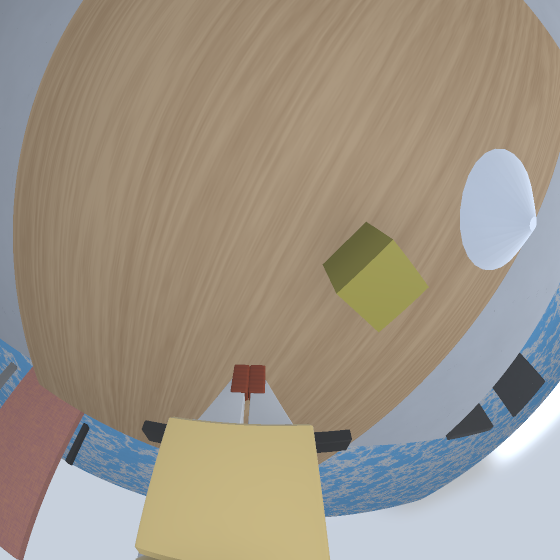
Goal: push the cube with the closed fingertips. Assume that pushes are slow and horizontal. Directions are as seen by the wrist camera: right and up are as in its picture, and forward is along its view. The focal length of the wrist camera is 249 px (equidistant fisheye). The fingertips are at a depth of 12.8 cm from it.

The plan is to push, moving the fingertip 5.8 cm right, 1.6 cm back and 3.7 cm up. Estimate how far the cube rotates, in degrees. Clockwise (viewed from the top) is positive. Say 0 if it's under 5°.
-26

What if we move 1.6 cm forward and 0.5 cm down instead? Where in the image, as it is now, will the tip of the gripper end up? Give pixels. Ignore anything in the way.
(253, 367)

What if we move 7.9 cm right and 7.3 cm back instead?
(468, 425)
